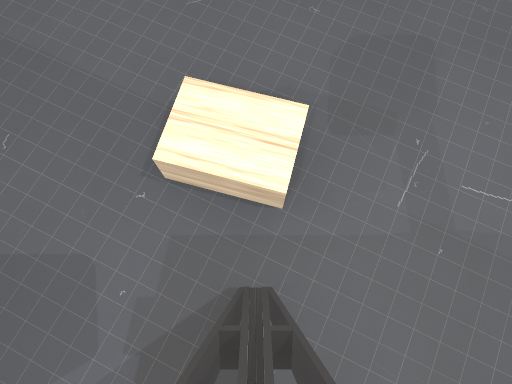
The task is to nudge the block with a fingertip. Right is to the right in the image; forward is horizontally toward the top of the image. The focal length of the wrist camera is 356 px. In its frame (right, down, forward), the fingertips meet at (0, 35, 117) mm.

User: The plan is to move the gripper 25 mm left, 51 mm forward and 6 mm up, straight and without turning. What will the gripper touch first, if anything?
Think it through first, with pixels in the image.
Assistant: Path of the gripper's tip: (255, 298) to (186, 148)
Height above the table: 6 mm to 12 mm
After 40 mm, a finger hits the block at (220, 180).
Answer: The block
